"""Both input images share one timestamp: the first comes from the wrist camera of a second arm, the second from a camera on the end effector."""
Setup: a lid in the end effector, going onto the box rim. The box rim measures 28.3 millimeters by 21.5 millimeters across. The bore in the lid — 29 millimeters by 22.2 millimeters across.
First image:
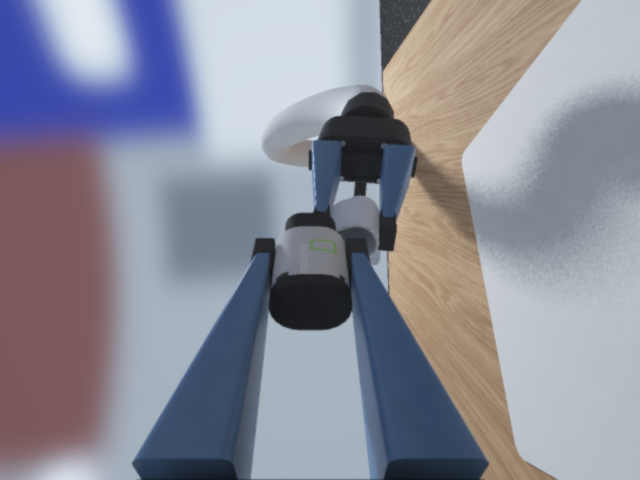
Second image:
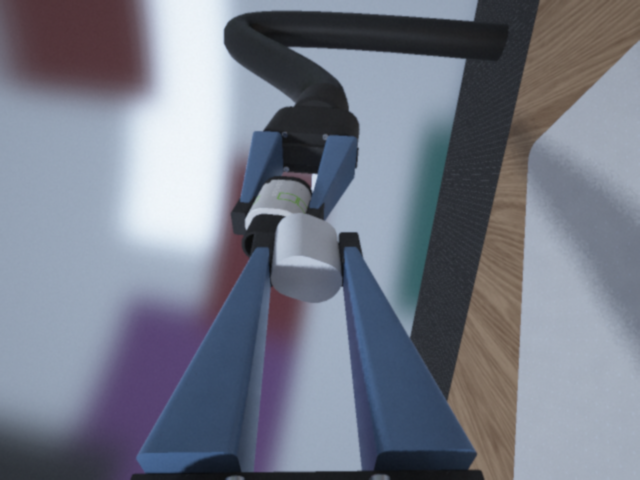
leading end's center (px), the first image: (350, 244)
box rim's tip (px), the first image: (310, 228)
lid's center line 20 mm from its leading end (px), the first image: (353, 226)
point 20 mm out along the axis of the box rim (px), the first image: (310, 210)
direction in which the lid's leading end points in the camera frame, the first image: [-0.17, 0.57, -0.80]
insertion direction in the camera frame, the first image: [0.00, 0.58, -0.81]
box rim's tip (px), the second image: (265, 247)
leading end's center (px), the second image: (306, 235)
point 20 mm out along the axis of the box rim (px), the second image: (256, 271)
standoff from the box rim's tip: 3 mm
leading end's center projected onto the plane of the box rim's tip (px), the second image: (307, 232)
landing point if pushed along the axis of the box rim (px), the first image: (351, 247)
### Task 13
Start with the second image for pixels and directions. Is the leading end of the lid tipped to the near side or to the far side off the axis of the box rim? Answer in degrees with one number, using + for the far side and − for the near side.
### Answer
3
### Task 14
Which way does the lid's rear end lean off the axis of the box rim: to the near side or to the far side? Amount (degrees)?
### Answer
near side, 3°
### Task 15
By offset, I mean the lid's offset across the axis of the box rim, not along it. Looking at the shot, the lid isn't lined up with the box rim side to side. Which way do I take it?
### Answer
Left
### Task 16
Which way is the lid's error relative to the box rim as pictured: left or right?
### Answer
Right
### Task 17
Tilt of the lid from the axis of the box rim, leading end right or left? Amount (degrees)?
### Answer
left, 9°
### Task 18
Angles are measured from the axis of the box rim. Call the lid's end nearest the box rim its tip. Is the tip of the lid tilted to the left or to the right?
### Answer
The tip is tilted to the left.
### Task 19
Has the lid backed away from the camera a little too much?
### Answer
No
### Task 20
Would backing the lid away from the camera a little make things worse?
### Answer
No
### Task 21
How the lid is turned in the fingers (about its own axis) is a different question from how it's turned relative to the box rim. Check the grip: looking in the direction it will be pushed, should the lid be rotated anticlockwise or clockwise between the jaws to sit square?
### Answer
It should be rotated anticlockwise between the jaws.
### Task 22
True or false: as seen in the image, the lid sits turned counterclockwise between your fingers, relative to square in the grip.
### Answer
False
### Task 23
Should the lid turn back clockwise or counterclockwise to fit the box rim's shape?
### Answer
counterclockwise
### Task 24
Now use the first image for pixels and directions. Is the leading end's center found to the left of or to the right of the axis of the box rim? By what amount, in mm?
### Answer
right, 22 mm
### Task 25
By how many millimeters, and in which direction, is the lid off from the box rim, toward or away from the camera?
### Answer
15 mm away from the camera
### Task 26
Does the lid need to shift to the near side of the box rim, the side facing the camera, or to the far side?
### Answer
near
